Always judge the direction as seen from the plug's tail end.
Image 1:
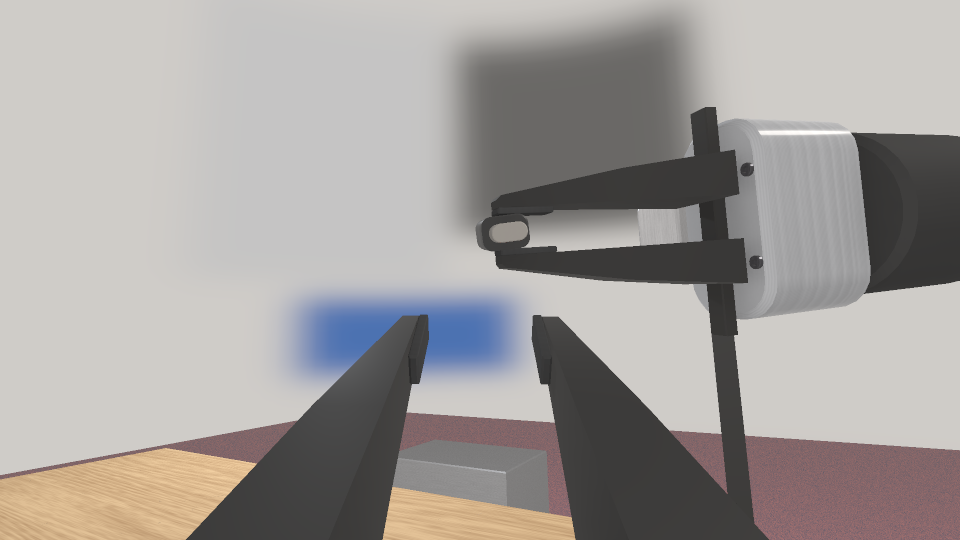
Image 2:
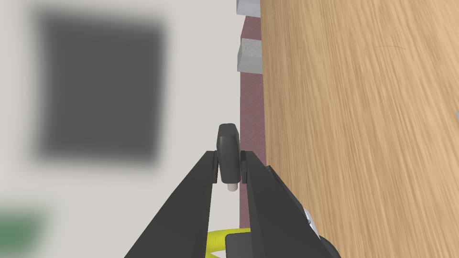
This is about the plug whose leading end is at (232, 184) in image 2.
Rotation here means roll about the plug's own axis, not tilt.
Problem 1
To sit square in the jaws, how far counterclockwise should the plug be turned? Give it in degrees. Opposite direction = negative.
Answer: +3
